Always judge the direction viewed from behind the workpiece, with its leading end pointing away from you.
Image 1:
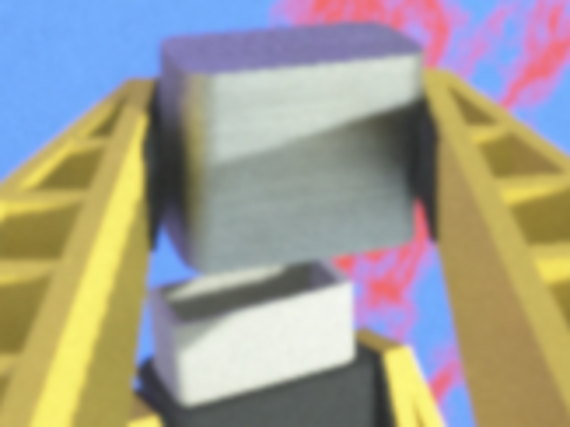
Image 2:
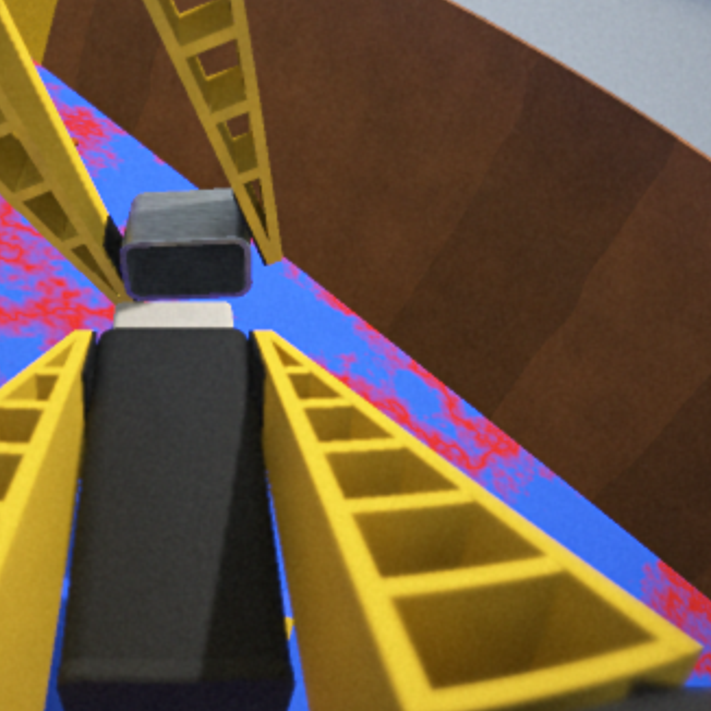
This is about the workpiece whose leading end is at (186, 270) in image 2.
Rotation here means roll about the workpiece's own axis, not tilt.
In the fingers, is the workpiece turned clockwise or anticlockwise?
anticlockwise
